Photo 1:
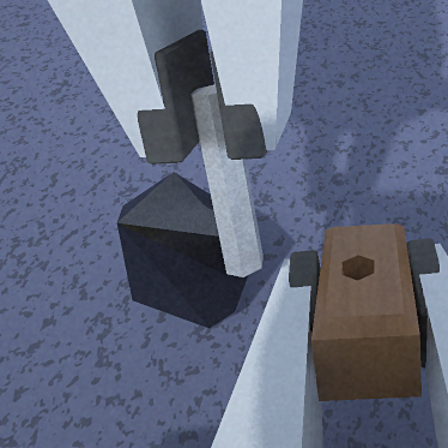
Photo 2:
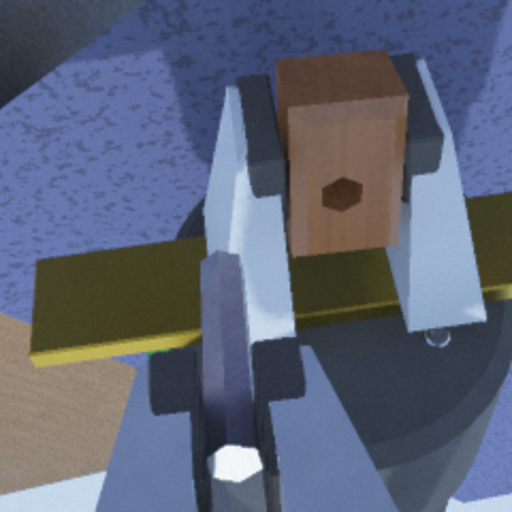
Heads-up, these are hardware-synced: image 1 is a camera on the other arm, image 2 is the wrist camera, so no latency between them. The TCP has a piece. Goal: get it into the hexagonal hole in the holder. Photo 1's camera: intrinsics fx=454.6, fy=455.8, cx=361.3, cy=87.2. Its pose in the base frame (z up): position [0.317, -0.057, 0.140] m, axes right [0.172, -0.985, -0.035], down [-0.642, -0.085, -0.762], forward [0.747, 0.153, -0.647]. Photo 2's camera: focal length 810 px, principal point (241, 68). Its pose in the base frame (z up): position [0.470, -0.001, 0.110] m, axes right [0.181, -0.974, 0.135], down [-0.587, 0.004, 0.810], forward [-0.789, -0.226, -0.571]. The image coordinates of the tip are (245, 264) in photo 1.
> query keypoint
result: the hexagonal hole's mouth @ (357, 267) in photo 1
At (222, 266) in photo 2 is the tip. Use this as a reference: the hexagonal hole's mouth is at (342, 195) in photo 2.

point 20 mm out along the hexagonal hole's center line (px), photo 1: (350, 176)
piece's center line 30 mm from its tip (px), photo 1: (215, 106)
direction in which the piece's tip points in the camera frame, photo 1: [0.10, 0.96, 0.26]
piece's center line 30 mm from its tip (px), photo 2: (232, 441)
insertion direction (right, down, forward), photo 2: [-0.10, -0.53, 0.85]
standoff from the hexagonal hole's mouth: 6.6 mm
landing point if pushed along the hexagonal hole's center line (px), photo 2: (219, 236)
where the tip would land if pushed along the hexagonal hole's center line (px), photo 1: (250, 294)
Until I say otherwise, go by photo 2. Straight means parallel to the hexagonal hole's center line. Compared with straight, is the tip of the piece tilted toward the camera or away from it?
The tip is tilted 3° away from the camera.
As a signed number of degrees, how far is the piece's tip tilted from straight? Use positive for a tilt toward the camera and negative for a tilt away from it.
-3°
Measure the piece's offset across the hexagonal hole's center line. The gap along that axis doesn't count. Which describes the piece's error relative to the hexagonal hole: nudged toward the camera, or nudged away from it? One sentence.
It's nudged away from the camera.
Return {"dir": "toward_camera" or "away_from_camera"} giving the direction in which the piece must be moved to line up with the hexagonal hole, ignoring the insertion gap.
{"dir": "toward_camera"}
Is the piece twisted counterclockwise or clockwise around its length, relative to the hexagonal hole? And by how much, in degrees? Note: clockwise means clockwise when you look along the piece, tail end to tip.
counterclockwise, 8°
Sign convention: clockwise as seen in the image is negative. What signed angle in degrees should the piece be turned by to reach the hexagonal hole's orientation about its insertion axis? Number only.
-8
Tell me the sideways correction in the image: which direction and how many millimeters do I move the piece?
Right, 20.5 mm
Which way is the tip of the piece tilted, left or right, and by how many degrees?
Right, 2 degrees
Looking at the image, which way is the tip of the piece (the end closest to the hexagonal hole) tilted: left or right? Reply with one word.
right
